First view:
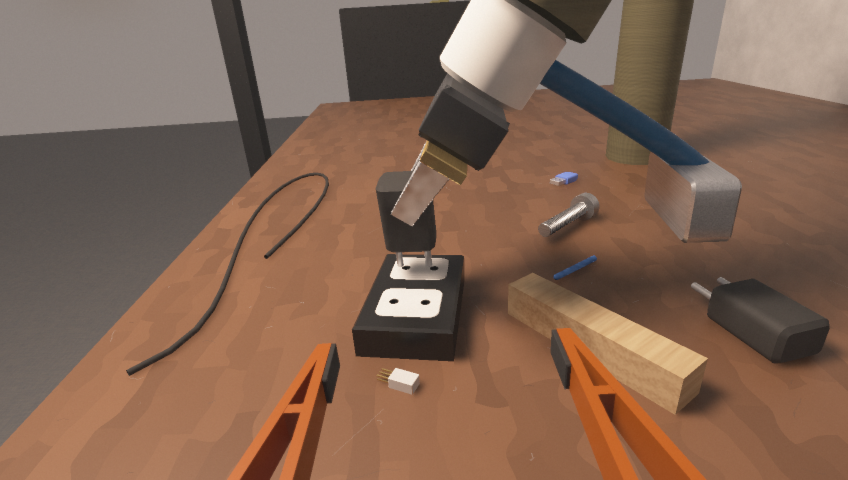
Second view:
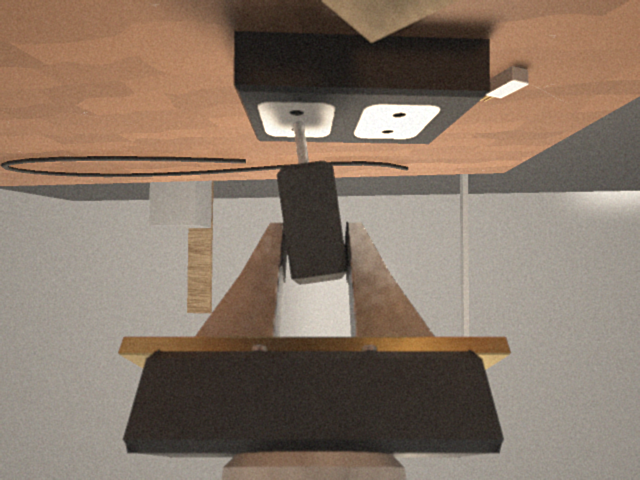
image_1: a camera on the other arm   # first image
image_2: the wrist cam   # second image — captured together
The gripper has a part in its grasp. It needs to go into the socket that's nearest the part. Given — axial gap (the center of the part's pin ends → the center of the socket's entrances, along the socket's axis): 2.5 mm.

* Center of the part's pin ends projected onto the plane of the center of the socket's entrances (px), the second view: (299, 124)
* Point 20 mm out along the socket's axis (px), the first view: (418, 241)
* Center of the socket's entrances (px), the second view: (297, 122)
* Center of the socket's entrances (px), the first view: (420, 267)
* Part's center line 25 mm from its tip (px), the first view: (410, 233)
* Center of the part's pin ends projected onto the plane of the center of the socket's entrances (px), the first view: (415, 268)
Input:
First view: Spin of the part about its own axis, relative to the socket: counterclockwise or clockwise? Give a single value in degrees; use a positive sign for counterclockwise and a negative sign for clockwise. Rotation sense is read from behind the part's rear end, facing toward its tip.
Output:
3
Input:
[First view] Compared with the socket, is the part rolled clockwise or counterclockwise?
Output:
Counterclockwise
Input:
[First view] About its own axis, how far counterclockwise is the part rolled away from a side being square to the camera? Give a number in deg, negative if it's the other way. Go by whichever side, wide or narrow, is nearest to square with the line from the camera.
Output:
-11
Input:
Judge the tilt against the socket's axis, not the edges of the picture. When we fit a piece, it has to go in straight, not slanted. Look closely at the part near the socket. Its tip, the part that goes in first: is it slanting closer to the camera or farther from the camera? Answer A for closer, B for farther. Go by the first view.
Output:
B
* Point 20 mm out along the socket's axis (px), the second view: (296, 169)
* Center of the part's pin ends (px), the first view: (414, 265)
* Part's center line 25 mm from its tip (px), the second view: (307, 187)
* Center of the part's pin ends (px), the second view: (299, 130)
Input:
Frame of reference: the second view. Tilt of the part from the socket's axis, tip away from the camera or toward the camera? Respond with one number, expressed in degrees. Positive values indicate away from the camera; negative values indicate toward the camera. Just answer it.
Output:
-1
